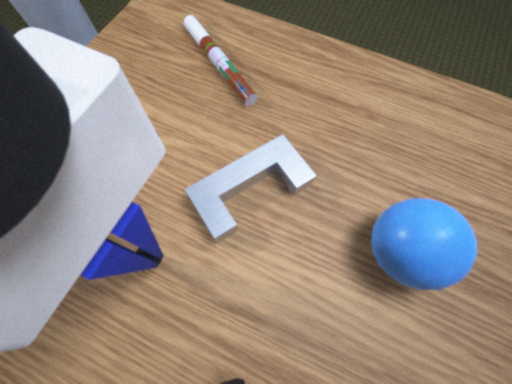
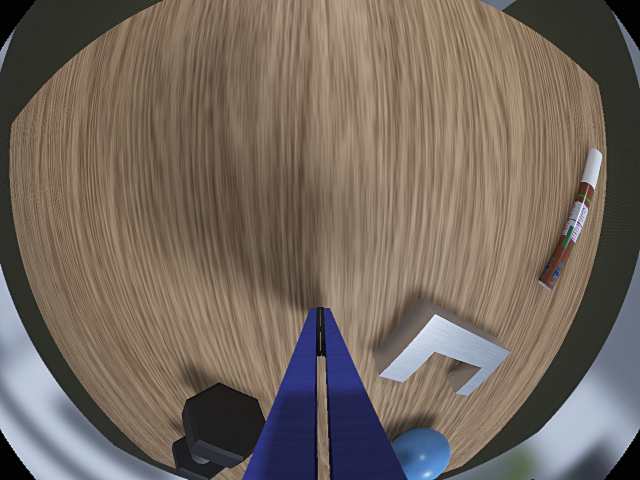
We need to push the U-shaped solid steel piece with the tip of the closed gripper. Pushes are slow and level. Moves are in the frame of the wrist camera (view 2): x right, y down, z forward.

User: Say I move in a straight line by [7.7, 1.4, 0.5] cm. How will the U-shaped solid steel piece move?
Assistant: It slides, and turns clockwise by about 10° (seen from above).
